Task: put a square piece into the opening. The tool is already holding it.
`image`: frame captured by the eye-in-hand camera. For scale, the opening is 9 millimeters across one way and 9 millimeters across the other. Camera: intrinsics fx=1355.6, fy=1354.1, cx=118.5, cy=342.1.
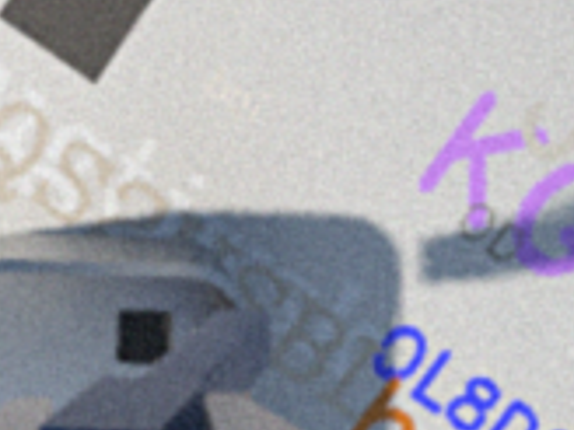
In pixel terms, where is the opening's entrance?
(144, 337)
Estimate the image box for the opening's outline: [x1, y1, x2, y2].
[115, 309, 173, 365]
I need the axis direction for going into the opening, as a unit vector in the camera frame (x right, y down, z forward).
[-0.02, -0.20, 0.98]
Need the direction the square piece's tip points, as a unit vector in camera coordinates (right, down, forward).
[0.26, -0.19, 0.95]
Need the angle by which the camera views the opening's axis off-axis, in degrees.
12°
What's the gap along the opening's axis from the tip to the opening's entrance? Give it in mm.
Hard to tell when looking along the axis: about 1 to 24 mm. A look from the side would settle it.
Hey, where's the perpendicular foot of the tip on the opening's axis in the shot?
(147, 349)
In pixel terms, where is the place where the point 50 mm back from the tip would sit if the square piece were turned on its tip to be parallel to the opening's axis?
(288, 421)
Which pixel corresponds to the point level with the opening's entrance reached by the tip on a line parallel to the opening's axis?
(236, 325)
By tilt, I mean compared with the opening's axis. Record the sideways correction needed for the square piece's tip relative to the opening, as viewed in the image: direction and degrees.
Left, 16°
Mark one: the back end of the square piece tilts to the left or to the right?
left
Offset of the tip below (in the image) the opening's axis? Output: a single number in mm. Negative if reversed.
-2
